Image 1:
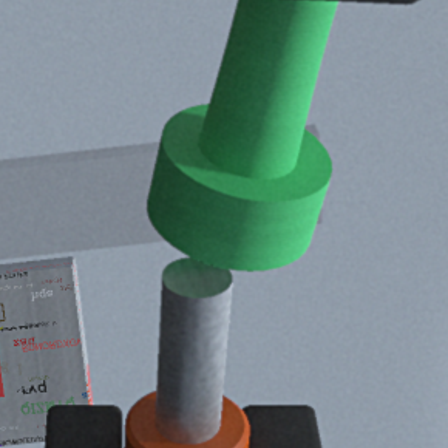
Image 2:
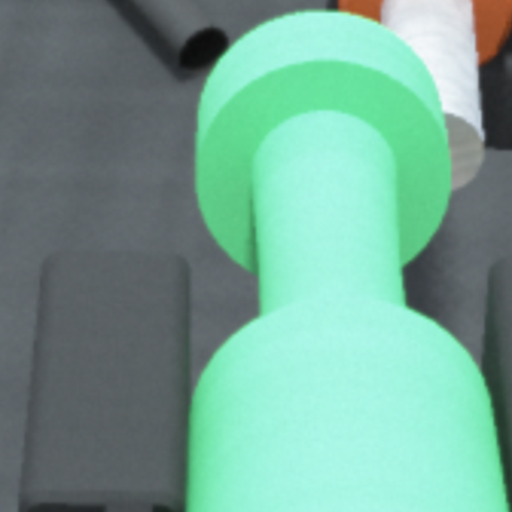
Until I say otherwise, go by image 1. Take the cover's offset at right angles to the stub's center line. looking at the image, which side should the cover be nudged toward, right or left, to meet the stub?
left

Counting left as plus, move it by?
3 mm

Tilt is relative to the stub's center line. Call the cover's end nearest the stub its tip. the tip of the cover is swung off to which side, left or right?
left

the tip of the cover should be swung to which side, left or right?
right

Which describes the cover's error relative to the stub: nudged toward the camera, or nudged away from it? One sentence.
It's nudged away from the camera.
